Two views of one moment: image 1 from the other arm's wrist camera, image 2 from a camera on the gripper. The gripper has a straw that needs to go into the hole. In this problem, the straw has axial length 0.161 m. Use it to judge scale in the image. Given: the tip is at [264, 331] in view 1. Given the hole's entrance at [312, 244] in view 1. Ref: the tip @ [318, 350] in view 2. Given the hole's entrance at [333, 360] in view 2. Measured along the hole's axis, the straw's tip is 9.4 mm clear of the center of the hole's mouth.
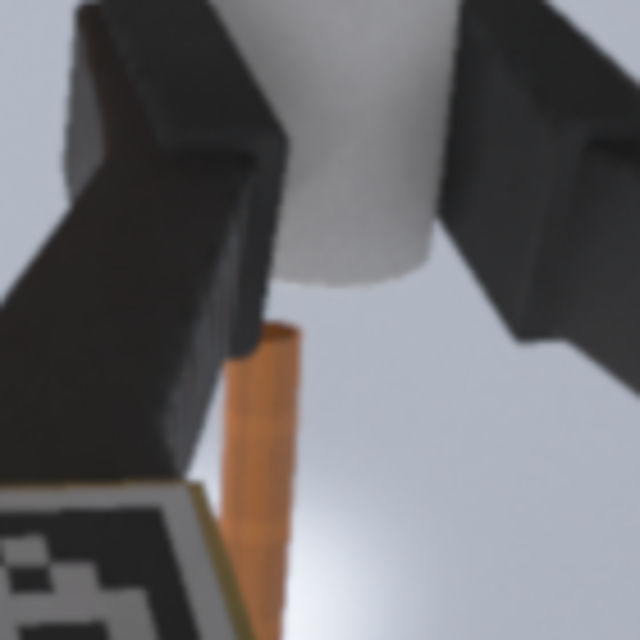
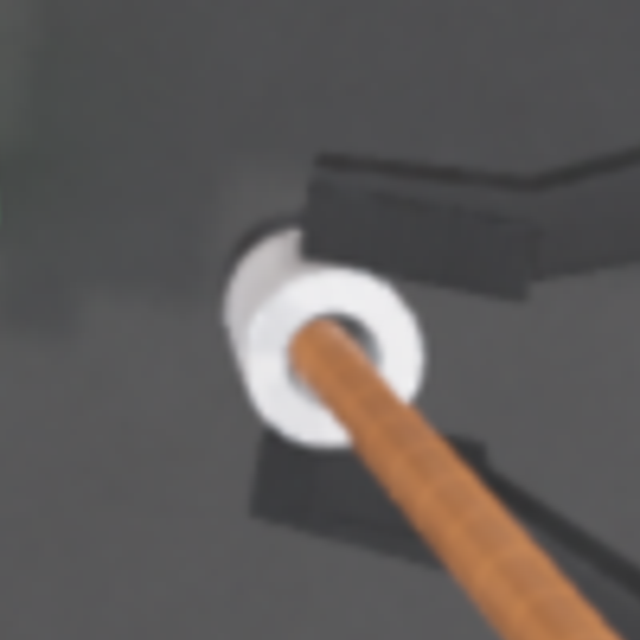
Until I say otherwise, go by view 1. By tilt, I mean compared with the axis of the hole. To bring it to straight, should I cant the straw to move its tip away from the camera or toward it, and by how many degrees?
Tip toward the camera, 6°
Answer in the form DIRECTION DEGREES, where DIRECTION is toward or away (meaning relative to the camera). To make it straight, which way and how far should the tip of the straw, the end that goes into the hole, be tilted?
toward 6
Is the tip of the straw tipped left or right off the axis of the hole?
left
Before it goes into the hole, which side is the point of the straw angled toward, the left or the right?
It's angled toward the left.
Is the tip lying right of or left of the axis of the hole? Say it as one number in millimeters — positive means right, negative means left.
-3.4
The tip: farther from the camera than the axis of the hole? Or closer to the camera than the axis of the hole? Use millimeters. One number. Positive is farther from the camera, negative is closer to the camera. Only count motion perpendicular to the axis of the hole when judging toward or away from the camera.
2.2
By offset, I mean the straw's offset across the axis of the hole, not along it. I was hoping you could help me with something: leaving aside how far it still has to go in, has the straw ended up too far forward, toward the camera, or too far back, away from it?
back
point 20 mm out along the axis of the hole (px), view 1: [288, 453]
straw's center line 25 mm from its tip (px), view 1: [250, 589]
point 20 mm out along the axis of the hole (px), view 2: [353, 399]
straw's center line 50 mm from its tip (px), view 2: [433, 487]
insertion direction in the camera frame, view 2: [-0.01, -0.29, 0.96]
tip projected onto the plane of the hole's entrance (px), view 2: [310, 334]
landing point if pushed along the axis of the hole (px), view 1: [274, 231]
